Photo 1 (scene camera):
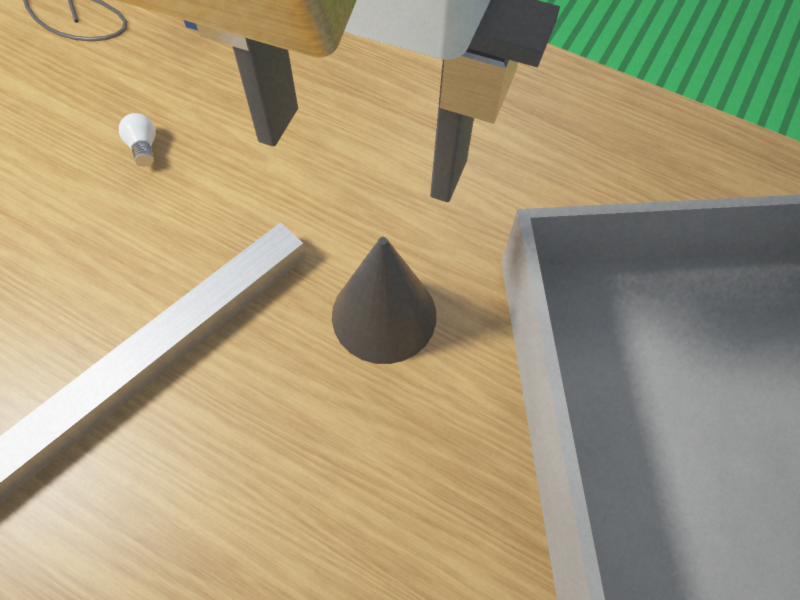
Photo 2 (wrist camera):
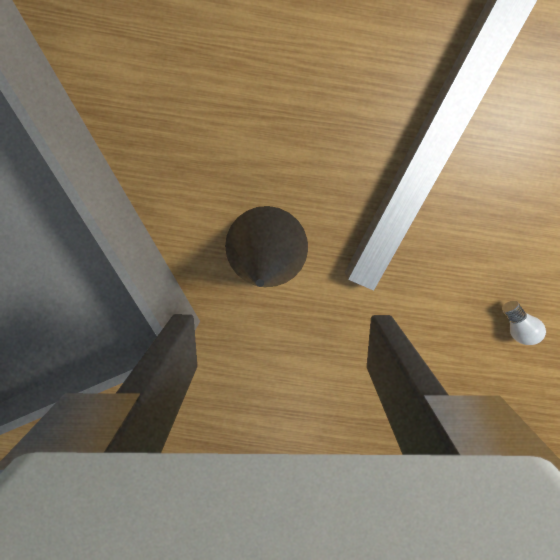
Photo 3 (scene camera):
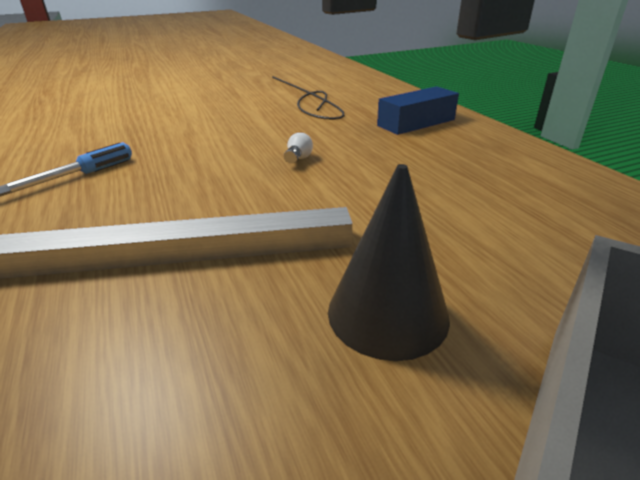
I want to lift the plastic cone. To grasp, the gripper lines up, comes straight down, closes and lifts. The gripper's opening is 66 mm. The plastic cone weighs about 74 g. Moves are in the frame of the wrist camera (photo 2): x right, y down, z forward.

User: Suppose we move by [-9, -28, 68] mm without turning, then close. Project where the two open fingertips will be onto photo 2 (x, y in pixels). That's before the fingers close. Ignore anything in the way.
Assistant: [208, 271] and [323, 272]

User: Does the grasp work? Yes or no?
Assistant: Yes

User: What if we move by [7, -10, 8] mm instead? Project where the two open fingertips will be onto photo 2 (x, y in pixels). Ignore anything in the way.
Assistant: [217, 313] and [378, 314]

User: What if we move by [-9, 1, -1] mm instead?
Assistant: [172, 342] and [345, 343]

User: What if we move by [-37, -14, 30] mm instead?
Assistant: [132, 299] and [273, 300]

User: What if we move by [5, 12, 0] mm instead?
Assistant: [210, 372] and [382, 373]

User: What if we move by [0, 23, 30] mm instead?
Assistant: [211, 378] and [352, 378]

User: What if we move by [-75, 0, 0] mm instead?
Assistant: [2, 340] and [173, 341]

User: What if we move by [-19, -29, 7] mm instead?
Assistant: [154, 267] and [316, 267]

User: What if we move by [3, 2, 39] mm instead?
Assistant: [221, 330] and [355, 331]
